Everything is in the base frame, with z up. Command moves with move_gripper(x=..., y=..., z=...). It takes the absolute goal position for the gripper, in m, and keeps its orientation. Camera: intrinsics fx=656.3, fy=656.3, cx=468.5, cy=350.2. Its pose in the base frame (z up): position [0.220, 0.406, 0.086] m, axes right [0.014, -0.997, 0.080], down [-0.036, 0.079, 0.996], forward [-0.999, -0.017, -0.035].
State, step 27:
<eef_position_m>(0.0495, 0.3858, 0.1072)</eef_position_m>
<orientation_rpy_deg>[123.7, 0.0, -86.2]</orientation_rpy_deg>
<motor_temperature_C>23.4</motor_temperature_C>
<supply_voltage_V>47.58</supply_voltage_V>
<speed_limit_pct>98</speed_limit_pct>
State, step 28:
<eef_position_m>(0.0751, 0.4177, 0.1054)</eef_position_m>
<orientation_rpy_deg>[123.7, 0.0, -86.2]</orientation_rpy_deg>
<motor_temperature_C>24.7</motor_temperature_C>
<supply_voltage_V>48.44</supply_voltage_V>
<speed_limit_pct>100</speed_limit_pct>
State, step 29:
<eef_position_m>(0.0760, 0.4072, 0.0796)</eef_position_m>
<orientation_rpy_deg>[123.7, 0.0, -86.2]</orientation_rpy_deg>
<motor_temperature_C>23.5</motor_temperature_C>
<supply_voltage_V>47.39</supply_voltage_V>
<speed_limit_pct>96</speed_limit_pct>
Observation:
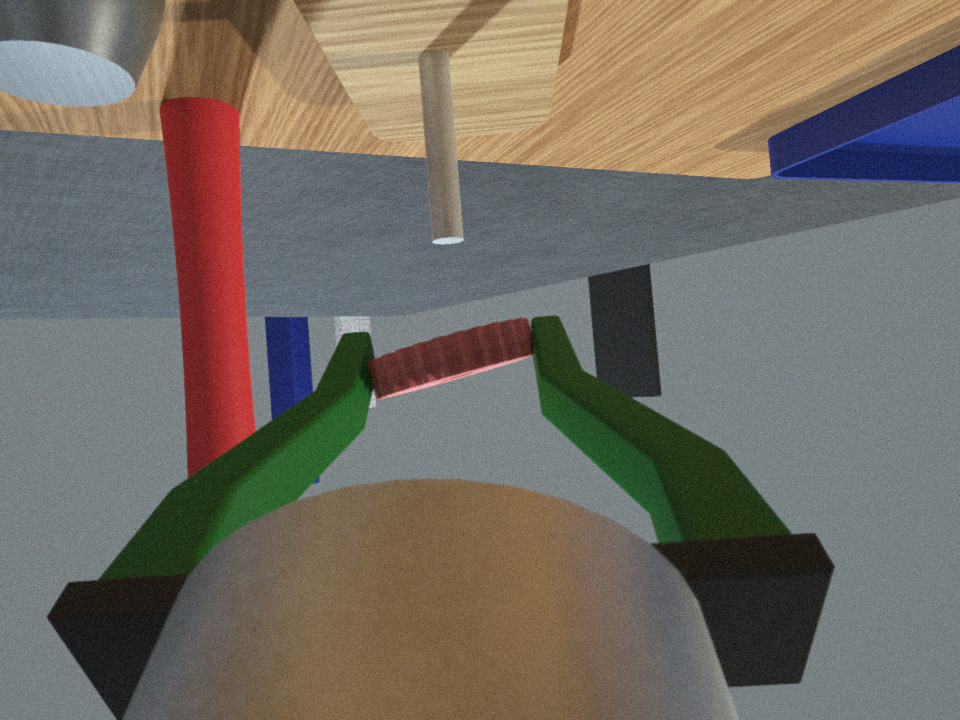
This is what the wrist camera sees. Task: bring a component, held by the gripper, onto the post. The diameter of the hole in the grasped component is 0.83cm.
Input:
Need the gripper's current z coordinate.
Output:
0.0796 m
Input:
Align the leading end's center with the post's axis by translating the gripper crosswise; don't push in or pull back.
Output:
move_gripper(x=0.0718, y=0.4054, z=0.0796)
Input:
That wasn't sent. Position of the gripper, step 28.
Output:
(0.0751, 0.4177, 0.1054)
